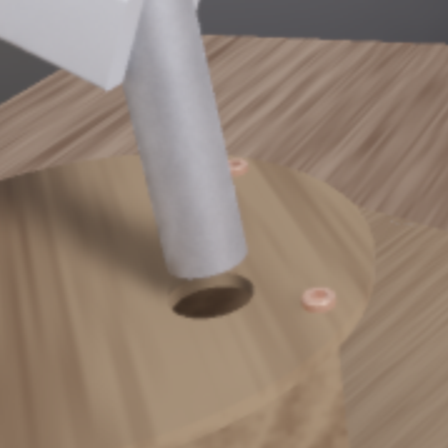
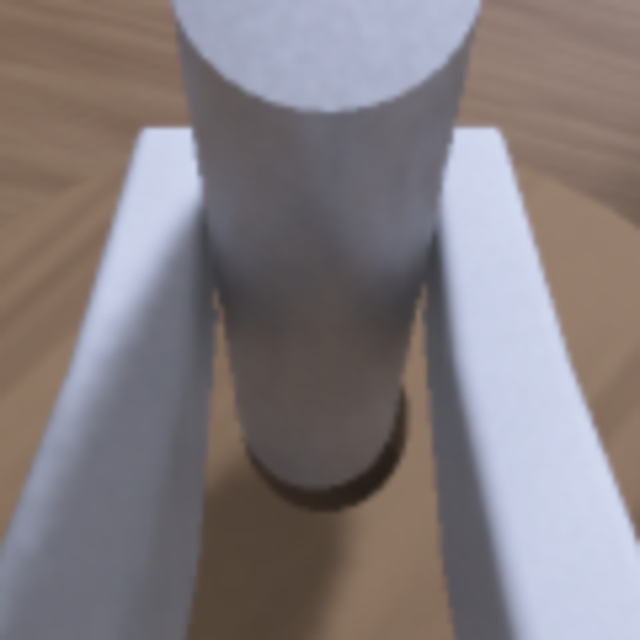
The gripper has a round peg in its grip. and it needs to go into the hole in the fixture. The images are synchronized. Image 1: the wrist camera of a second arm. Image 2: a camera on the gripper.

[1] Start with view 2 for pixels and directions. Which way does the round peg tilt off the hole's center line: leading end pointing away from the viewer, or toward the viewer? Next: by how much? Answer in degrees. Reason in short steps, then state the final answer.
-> If it were straight, the round peg would be seen about 16° from end-on
It's seen about 11° from end-on
Its rear end leans 16 - 11 = 5° toward the viewer, so its leading end points away from the viewer
So: 5 degrees away
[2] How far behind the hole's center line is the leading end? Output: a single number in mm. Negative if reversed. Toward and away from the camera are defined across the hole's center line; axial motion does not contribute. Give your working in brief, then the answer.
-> View 2: leading end at [316, 393], hole at [325, 414]
View 1: leading end at [207, 258], hole at [211, 295]
Let g be the gap along the axis, d the offset away from view 2's camera, and s the offset to the right in view 2
s ≈ -1.0 mm
In view 2 it looks 1.7 mm out along the axis: 0.27 g + 0.96 d + 0.01 s = 1.7
In view 1 it looks 7.2 mm out along the axis: 0.87 g - 0.31 d - 0.39 s = 7.2
Solving: g = 7.7 mm, d = -0.4 mm
So: -0.4
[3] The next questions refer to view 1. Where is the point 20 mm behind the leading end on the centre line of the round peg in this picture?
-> [186, 166]
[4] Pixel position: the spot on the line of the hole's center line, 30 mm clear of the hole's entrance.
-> [190, 158]
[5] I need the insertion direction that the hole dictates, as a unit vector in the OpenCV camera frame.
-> [0.09, 0.92, 0.37]
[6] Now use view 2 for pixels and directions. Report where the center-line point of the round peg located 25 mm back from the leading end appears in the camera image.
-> [317, 329]
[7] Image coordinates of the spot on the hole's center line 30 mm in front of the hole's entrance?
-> [330, 310]
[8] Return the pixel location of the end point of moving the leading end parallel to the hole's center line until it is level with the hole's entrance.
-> [315, 418]
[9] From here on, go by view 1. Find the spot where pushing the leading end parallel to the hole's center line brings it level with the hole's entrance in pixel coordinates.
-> [212, 292]
